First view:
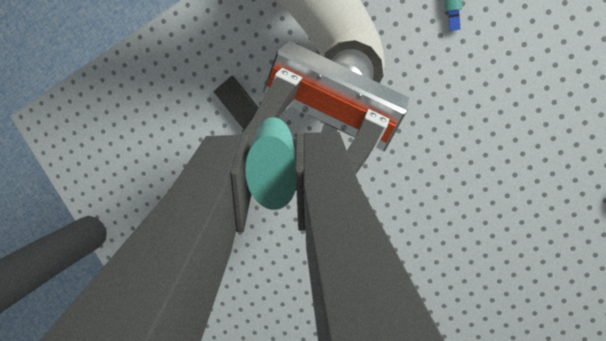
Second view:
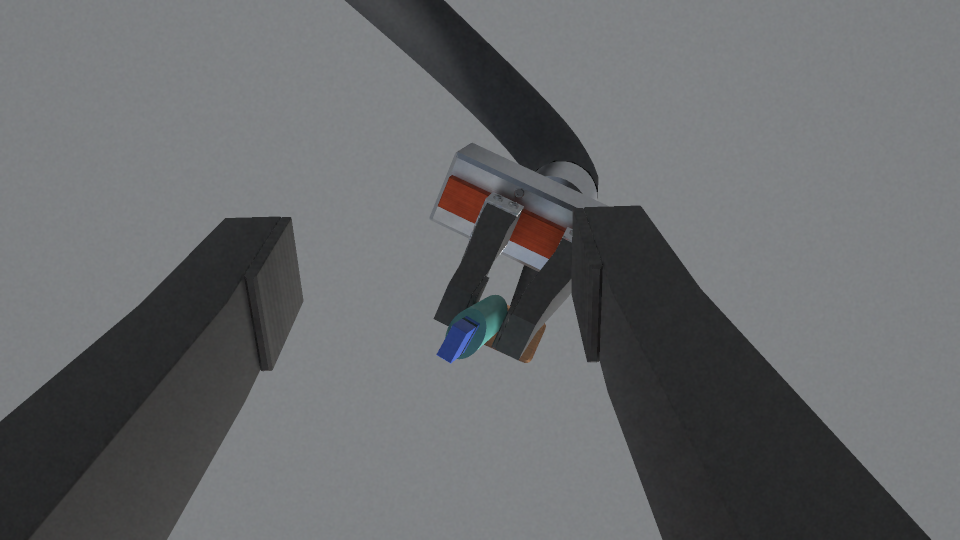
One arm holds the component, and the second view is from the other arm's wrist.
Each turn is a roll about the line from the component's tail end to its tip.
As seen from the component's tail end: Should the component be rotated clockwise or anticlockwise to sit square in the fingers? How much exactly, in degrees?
clockwise, 4 degrees

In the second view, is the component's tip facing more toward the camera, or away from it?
toward
